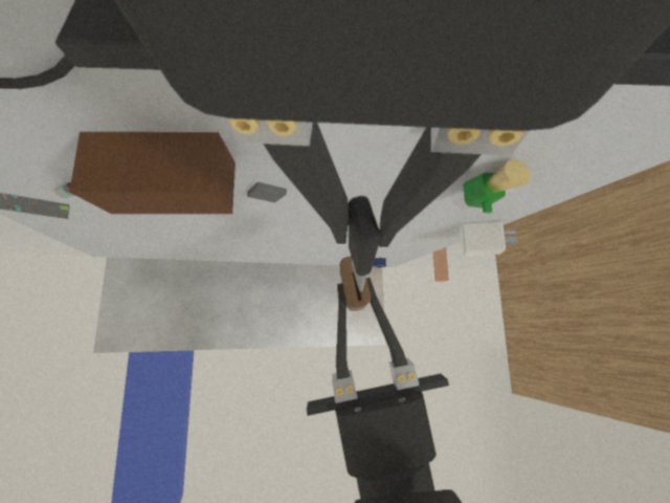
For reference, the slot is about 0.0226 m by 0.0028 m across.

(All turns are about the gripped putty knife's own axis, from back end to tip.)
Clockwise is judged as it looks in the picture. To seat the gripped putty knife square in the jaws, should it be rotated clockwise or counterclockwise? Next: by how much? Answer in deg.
Clockwise, 21°

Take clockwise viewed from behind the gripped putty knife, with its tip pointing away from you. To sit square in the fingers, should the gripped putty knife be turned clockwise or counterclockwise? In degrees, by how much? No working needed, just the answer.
Clockwise, 21°

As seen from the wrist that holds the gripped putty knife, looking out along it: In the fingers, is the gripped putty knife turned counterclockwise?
Yes

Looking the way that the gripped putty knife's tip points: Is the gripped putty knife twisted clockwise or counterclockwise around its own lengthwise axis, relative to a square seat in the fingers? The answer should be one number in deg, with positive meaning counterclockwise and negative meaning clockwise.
+21
